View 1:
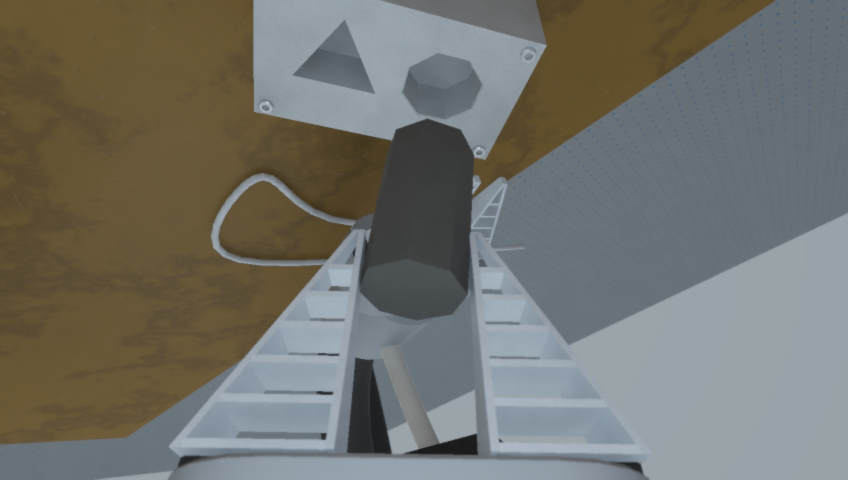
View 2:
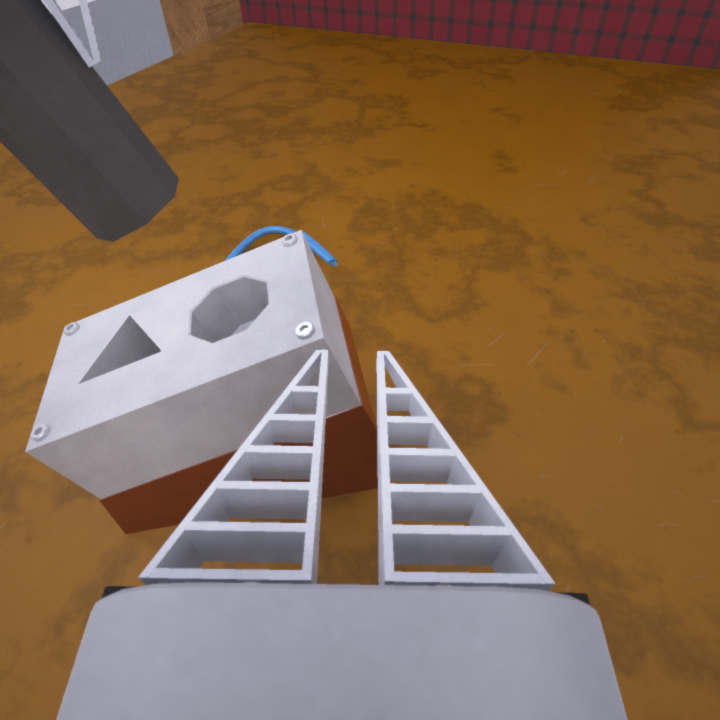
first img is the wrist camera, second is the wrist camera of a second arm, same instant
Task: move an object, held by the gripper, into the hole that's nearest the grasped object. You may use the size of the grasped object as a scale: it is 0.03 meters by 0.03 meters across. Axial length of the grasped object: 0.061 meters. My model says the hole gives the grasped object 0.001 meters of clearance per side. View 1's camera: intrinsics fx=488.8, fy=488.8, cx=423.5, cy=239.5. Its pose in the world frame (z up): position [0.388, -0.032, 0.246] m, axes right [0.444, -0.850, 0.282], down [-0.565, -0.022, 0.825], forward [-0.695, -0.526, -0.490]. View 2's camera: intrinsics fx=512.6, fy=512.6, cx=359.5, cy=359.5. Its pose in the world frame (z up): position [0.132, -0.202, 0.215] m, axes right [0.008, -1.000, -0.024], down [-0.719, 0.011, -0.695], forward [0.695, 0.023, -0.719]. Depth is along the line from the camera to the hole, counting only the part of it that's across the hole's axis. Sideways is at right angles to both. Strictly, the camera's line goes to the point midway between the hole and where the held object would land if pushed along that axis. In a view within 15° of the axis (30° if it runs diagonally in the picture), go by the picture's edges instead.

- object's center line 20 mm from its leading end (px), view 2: (90, 154)
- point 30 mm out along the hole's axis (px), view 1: (443, 137)
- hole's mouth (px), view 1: (442, 89)
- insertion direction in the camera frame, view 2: [0.31, 0.62, 0.72]
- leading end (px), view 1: (430, 154)
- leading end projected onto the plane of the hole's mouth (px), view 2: (212, 306)
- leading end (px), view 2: (138, 208)
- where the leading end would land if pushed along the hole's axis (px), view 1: (429, 77)

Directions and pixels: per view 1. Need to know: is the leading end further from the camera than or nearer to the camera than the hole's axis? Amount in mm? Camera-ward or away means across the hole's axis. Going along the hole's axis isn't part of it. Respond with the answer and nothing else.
6.1 mm nearer

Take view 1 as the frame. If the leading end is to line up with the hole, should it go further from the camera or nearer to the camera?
further

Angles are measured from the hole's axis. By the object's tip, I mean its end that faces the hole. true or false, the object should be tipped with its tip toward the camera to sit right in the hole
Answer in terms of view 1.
true
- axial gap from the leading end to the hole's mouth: 45.6 mm
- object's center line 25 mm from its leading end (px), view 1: (423, 203)
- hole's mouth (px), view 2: (228, 307)
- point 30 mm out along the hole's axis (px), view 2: (184, 245)

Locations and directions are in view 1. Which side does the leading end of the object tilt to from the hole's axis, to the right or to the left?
right

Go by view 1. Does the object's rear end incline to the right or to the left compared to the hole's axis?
left
